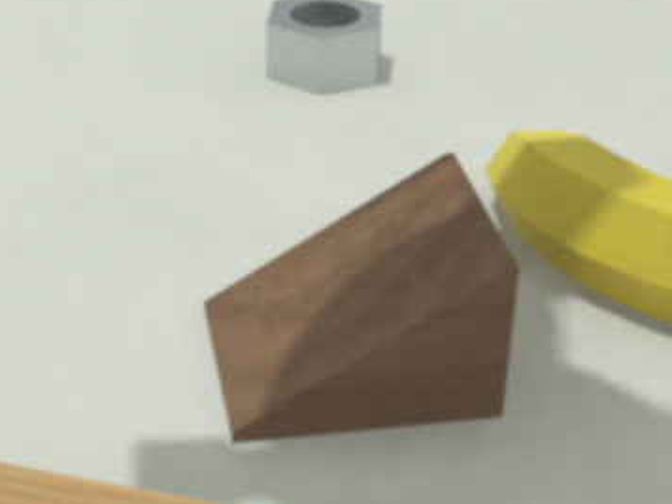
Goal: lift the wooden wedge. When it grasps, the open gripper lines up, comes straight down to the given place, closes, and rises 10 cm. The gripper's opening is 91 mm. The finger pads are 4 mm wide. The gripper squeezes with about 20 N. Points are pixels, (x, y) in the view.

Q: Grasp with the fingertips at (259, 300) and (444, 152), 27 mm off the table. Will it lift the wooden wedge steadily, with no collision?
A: No.
